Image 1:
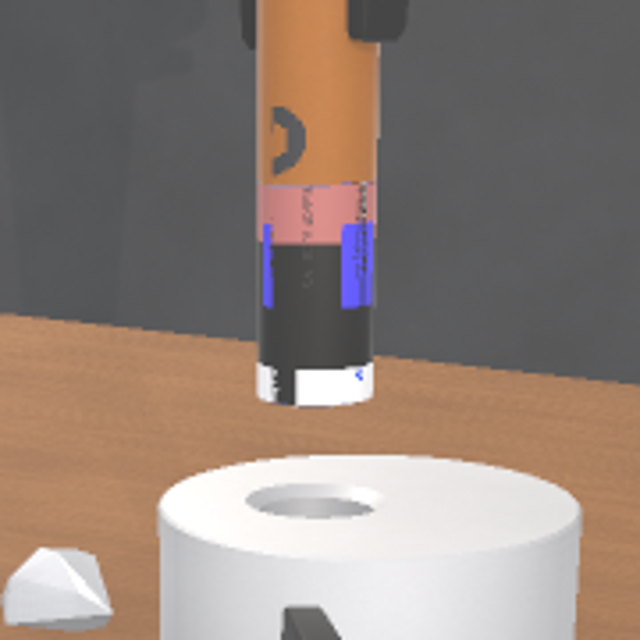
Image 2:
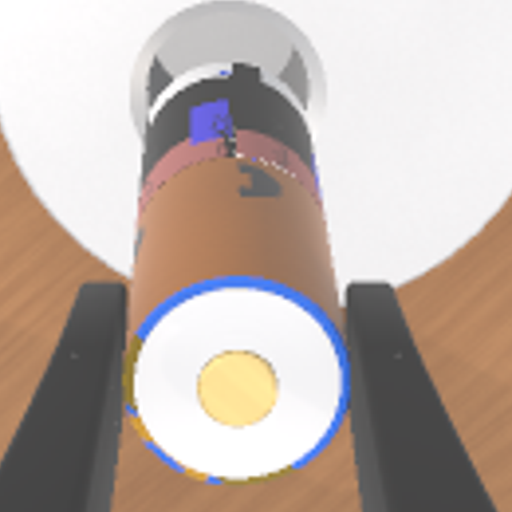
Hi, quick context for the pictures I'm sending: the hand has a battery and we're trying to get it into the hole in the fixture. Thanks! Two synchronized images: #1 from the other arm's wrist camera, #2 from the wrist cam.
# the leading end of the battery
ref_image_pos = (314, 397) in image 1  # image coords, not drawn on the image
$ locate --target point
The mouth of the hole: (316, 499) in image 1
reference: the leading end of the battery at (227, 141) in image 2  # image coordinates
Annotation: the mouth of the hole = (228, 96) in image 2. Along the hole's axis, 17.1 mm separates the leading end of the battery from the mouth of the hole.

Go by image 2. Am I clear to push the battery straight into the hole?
Yes. It's lined up and straight, so guide it straight in.
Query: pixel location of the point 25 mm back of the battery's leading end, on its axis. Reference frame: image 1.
(316, 239)
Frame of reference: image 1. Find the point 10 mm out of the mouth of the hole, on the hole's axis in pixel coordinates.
(317, 440)
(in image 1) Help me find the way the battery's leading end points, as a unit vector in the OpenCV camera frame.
[0.03, 0.96, 0.29]
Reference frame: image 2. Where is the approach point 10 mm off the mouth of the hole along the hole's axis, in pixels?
(229, 120)
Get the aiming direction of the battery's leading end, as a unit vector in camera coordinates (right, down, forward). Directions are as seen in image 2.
[-0.02, -0.34, 0.94]
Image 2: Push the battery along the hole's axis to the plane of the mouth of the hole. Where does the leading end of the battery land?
(225, 98)
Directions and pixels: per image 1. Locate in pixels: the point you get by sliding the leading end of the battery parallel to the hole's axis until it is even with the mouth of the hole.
(313, 499)
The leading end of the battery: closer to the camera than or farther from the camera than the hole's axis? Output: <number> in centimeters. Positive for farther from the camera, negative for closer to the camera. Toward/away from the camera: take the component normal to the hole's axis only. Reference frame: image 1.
0.00
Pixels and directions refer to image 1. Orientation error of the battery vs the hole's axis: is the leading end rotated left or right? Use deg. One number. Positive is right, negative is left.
0
